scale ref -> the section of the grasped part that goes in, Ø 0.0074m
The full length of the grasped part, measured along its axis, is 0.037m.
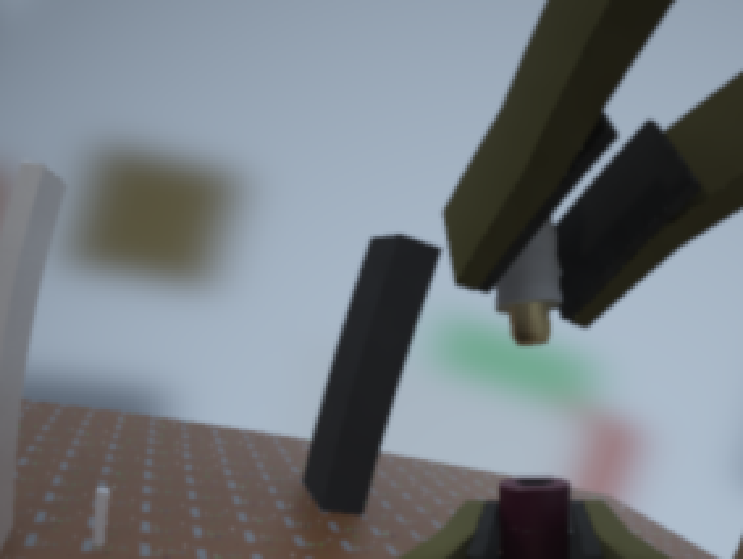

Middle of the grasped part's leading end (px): (532, 343)
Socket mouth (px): (534, 481)
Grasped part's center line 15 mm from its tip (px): (525, 265)
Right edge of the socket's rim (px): (554, 481)
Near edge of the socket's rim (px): (534, 485)
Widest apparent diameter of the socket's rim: 39 px
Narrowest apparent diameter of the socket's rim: 7 px
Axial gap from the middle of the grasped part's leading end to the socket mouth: 0.0266 m
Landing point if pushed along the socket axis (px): (532, 486)
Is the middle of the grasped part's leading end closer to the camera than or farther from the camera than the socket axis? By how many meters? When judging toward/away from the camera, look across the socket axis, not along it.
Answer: Can't tell exactly from this view: probably between 0.0100 m closer and 0.0020 m farther. A closer look or another angle would help.
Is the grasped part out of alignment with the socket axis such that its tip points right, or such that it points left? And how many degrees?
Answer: Right, 5°
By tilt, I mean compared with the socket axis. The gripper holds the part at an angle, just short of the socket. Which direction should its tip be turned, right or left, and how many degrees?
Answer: Left, 5 degrees
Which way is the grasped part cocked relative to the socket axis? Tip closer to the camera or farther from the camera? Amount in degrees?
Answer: Closer, 7°
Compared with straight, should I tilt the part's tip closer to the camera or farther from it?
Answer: Farther from the camera.
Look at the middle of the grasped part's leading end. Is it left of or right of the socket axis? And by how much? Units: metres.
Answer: Left, 0.0005 m
